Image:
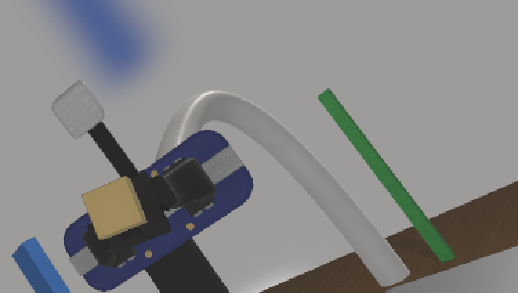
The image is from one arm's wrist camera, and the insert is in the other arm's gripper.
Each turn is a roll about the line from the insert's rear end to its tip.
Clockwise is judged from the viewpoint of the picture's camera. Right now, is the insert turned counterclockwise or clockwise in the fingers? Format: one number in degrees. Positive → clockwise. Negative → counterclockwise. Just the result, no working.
13

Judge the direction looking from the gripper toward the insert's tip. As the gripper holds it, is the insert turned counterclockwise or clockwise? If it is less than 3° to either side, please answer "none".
counterclockwise

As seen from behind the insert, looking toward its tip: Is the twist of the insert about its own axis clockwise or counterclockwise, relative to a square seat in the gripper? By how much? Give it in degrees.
counterclockwise, 13°

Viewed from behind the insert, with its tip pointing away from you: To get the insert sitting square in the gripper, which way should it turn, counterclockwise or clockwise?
clockwise
